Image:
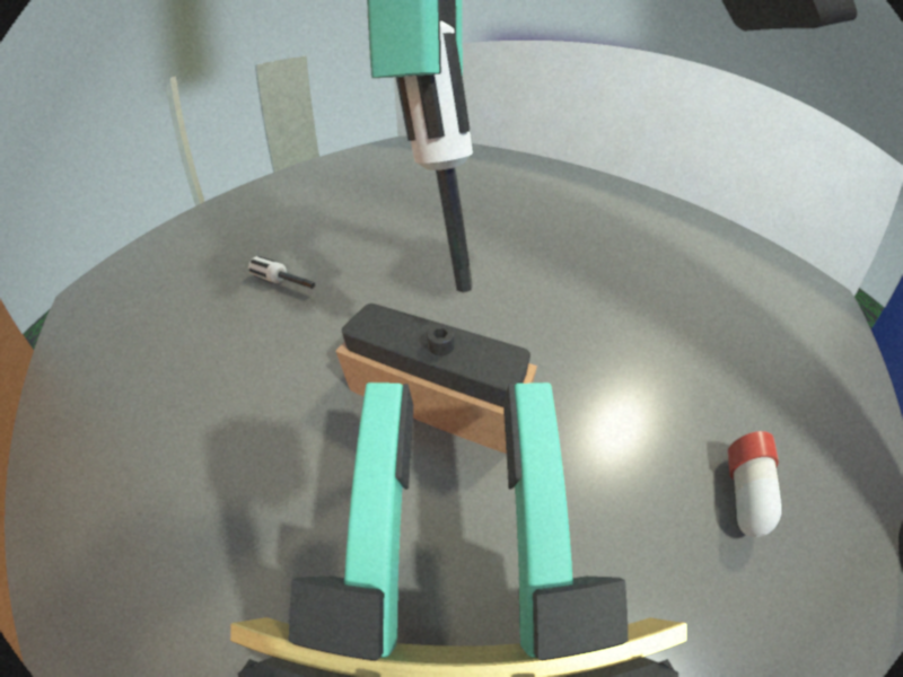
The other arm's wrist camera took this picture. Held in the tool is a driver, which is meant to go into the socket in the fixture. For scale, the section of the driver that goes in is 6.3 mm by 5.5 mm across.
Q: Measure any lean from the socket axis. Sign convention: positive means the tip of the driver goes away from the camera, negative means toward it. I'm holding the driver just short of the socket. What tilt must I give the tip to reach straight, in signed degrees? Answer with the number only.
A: 3
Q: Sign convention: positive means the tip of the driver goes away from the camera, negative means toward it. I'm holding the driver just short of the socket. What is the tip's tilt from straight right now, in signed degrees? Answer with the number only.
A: -3
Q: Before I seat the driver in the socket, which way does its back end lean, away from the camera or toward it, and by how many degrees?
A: Away from the camera, by 3 degrees.
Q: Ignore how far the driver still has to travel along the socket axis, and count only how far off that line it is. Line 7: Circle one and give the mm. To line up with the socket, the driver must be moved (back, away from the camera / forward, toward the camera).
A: Back, away from the camera, 3 mm
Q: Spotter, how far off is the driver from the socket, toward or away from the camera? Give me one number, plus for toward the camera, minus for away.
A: +3 mm
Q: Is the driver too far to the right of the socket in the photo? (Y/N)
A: Y
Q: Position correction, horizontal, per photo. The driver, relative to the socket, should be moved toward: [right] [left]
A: Left
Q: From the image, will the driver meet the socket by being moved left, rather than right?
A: Yes
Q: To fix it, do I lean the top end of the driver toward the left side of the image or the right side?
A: Right side
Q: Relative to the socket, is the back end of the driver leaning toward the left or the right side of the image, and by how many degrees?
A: Toward the left side, 7 degrees
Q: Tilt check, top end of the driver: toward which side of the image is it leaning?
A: Left
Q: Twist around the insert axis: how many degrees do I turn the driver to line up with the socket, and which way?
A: 14°, clockwise
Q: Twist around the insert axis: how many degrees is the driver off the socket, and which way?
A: 14°, counterclockwise
